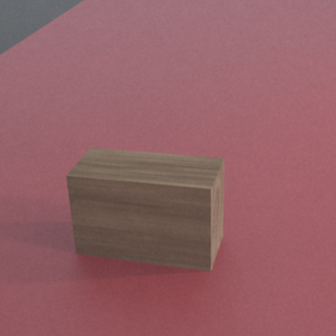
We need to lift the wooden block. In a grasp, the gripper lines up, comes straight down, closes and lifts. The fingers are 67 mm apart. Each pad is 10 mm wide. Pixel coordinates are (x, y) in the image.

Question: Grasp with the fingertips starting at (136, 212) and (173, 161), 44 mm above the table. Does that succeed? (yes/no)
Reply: yes
